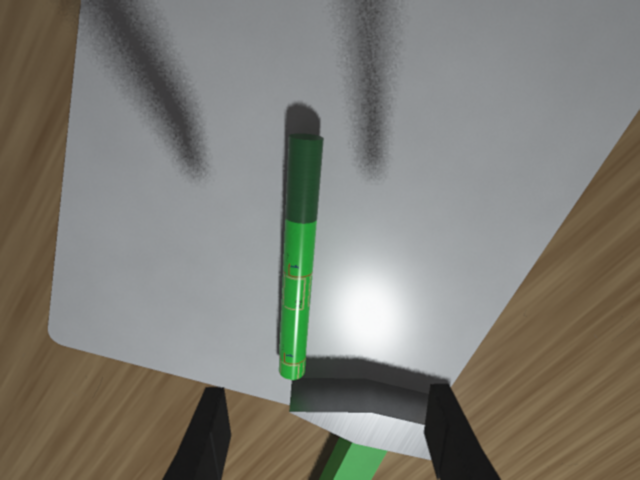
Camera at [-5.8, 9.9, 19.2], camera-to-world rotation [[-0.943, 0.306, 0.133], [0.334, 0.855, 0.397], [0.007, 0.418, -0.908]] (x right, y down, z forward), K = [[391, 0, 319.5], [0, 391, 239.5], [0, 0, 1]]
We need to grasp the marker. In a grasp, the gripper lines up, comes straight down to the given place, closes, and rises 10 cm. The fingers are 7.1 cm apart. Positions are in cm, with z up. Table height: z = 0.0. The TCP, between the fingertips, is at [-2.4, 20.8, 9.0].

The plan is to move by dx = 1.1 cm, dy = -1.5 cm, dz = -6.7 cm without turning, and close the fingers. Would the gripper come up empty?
Yes.

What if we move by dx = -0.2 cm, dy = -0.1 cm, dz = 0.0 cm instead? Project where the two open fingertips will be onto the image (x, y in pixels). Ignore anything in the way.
[232, 409] and [431, 406]

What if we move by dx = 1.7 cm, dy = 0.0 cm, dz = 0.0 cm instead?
[185, 423] and [380, 420]

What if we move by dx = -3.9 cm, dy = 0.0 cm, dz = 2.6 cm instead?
[335, 450] and [584, 447]

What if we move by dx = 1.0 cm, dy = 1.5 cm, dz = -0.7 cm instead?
[223, 428] and [404, 426]

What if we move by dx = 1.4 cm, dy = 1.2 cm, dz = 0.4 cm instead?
[206, 452] and [400, 449]

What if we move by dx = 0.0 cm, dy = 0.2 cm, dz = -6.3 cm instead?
[255, 312] and [395, 310]

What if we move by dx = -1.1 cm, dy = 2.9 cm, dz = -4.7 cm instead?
[294, 367] and [437, 365]
